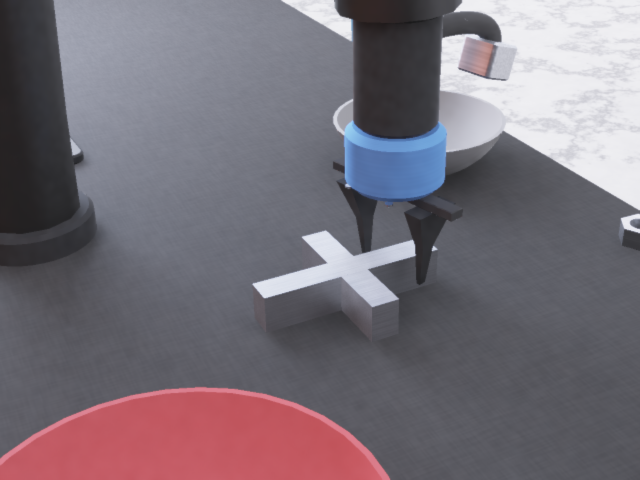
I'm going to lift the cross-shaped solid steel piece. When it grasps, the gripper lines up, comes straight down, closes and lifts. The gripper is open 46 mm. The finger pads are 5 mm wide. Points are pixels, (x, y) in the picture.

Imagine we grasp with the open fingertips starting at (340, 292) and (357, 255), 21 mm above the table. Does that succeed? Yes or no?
Yes
